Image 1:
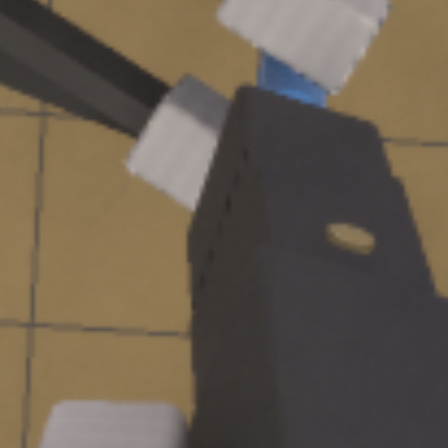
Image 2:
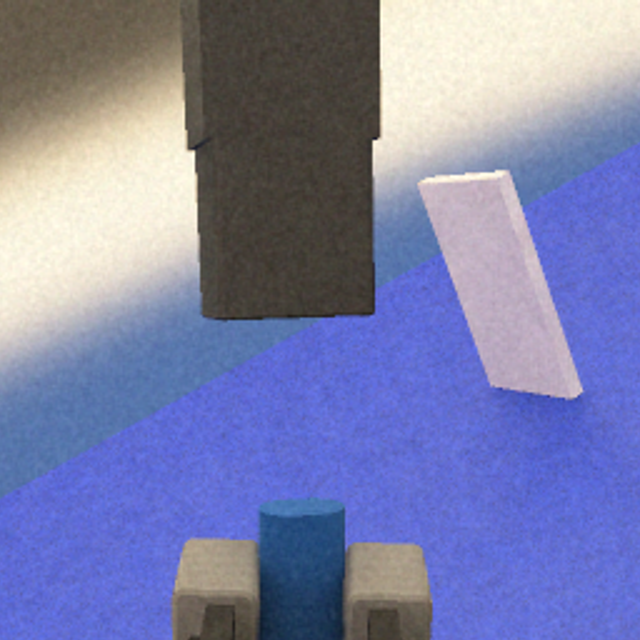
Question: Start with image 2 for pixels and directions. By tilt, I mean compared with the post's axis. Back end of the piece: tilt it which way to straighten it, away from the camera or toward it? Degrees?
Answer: Toward the camera, 6°
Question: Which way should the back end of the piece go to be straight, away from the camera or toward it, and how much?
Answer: Toward the camera, 6 degrees.
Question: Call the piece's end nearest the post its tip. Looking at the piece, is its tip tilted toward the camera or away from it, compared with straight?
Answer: toward
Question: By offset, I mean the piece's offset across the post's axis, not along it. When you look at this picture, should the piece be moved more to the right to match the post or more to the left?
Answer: right
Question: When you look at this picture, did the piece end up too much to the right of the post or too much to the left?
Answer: left
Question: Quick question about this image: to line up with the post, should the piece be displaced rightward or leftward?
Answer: It should be displaced rightward.
